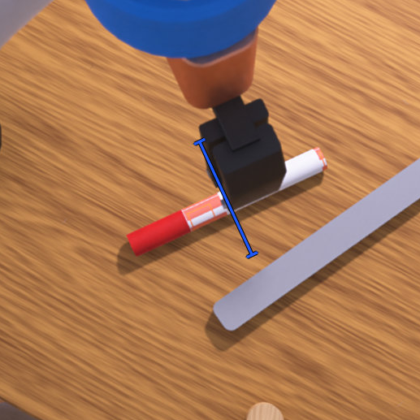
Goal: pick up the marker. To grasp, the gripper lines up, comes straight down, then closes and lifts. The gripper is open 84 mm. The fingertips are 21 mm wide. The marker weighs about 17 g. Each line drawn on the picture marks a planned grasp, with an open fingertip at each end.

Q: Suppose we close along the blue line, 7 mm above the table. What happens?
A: It's held firmly, and lifts cleanly.
